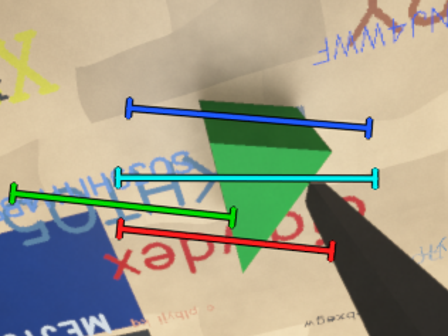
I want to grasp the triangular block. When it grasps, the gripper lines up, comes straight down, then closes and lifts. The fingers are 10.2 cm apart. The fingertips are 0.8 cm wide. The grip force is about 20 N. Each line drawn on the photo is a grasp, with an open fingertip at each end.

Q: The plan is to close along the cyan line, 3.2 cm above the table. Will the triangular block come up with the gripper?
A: Yes
